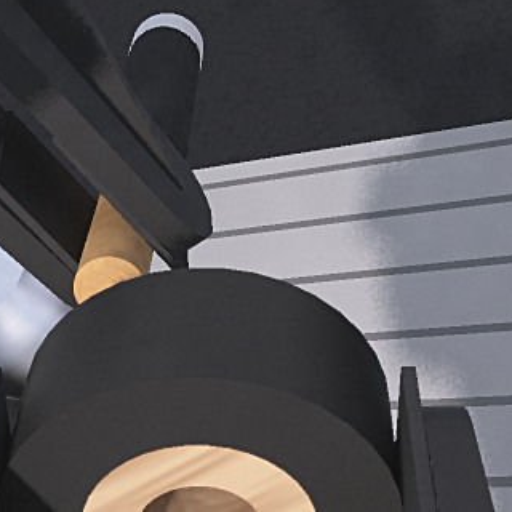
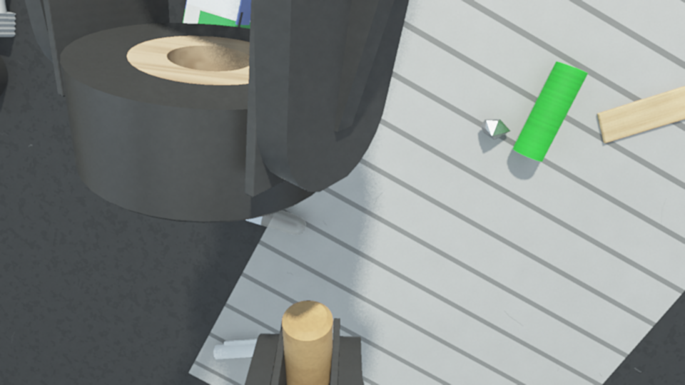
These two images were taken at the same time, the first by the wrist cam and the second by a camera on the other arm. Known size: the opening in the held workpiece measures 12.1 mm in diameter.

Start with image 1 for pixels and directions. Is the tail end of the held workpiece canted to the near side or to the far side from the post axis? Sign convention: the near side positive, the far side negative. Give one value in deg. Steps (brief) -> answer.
Leading end at x=208, y=407
10 mm back along its center line: x=203, y=479
If it were straight, that would be at x=203, y=467
The difference has a component of 13.1 px to the far side
At about 8.35 px/mm, that's 13.1 / 8.35 = 1.6 mm
Its tail end leans asin(1.6 / 10) = 9° that way, so its leading end points to the near side
=> -9

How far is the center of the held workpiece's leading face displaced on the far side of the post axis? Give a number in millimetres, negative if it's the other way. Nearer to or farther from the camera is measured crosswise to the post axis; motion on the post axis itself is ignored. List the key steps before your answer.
Image 1: leading end at x=208, y=407, post at x=108, y=293
Image 2: leading end at x=210, y=157, post at x=307, y=316
Let g be the gap along the axis, d the offset away from image 1's camera, and s the offset to the right in image 1
s ≈ 13.9 mm
In image 1 it looks 9.5 mm out along the axis: 0.51 g + 0.86 d - 0.07 s = 9.5
In image 2 it looks -14.7 mm across the axis (right is positive): 0.77 d - 0.64 s = -14.7
Solving: g = 33.2 mm, d = -7.5 mm
=> -7.5
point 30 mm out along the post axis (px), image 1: x=75, y=430
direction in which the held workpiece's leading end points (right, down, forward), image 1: [-0.01, -0.48, 0.88]
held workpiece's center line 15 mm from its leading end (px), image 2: x=210, y=66
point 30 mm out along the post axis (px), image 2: x=303, y=192
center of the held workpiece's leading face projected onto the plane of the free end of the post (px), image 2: x=232, y=296
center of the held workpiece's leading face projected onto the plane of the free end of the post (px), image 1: x=218, y=258

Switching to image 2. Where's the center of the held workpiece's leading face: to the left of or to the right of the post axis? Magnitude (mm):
left, 14.0 mm

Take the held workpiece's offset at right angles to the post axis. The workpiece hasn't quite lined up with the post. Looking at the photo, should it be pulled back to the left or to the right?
It should be pulled back to the right.
